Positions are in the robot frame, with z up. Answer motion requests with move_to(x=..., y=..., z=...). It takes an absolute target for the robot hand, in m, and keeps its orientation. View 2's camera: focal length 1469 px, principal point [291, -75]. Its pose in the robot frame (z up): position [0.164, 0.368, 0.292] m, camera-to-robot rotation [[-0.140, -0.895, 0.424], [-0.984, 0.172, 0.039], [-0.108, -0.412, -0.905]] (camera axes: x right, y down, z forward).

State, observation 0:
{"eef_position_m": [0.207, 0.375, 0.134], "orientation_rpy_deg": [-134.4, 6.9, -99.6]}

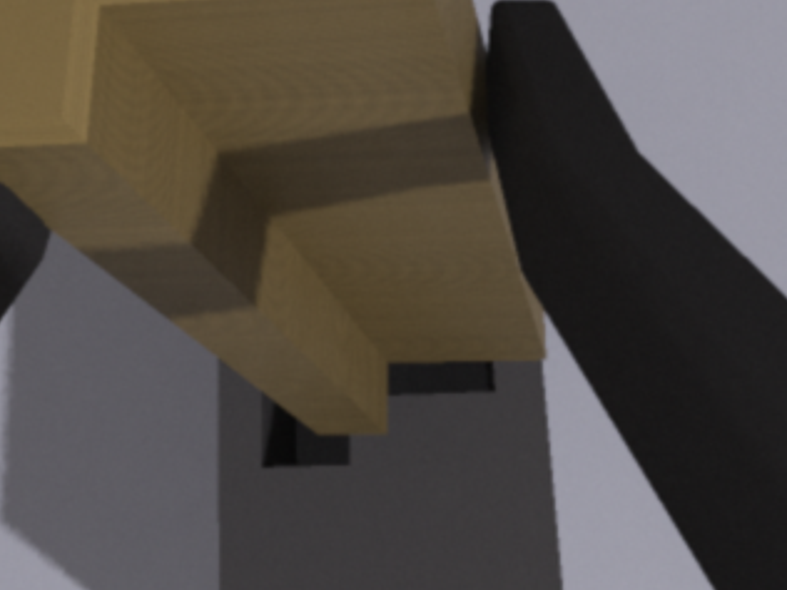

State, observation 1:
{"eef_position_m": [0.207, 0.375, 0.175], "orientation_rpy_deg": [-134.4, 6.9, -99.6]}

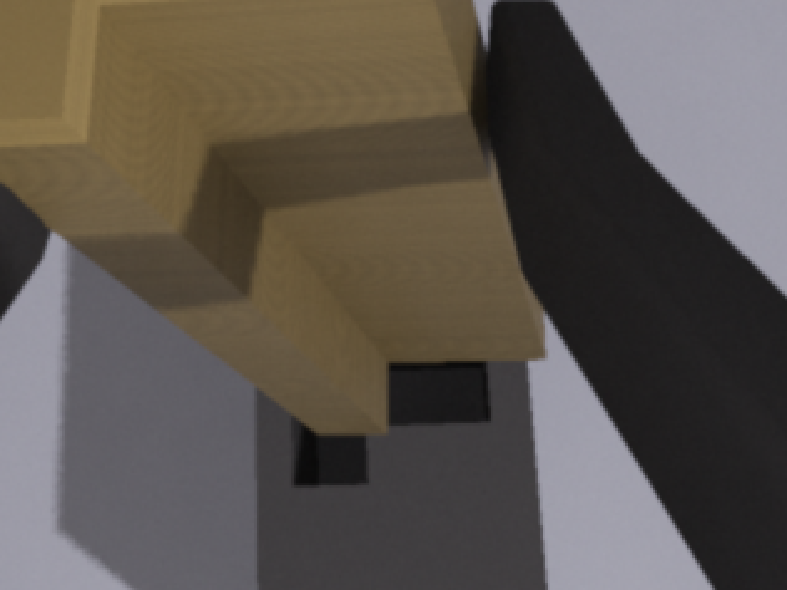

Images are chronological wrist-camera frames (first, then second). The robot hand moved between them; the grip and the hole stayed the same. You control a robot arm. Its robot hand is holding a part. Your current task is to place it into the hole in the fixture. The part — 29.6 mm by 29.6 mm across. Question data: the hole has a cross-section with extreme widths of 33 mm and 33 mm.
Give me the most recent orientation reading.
[-134.4, 6.9, -99.6]
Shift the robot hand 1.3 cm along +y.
move_to(x=0.207, y=0.388, z=0.175)
